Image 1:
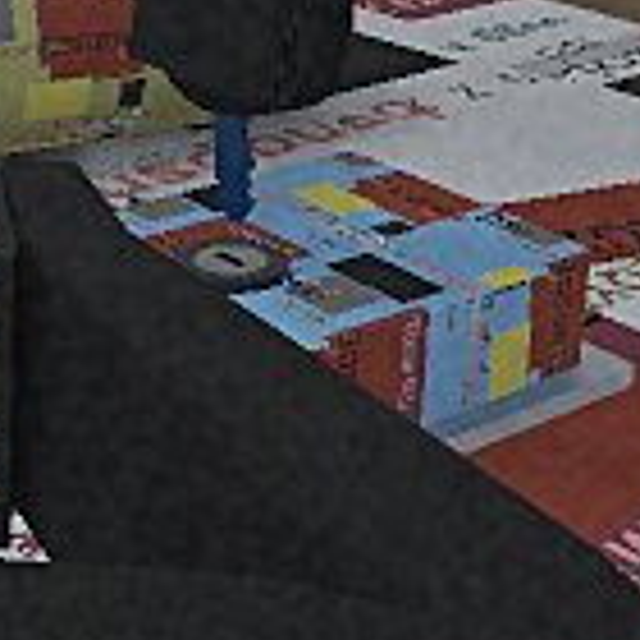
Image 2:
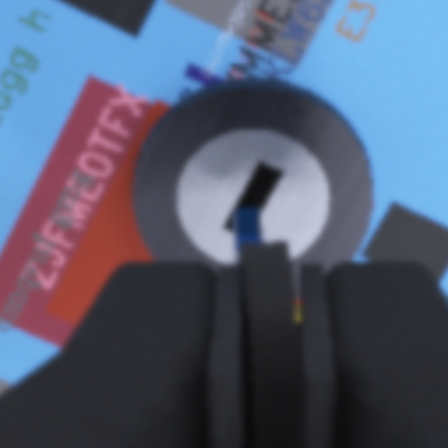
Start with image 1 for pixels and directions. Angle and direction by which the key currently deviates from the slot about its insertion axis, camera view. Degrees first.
27° counterclockwise
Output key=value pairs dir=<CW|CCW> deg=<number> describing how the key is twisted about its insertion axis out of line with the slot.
dir=CCW deg=27
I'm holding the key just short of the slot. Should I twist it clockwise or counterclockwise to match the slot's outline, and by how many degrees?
Clockwise, 27 degrees.
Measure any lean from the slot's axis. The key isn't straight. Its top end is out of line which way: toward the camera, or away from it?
toward
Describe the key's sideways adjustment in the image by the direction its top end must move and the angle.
Right, 3°
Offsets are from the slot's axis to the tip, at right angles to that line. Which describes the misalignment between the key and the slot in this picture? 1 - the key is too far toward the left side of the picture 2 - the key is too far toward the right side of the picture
2
